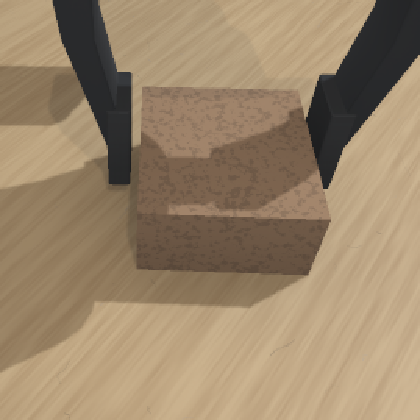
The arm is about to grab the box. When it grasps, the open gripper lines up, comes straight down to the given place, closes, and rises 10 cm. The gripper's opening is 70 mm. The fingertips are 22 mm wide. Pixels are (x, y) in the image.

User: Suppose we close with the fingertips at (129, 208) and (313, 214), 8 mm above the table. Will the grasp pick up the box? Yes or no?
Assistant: Yes
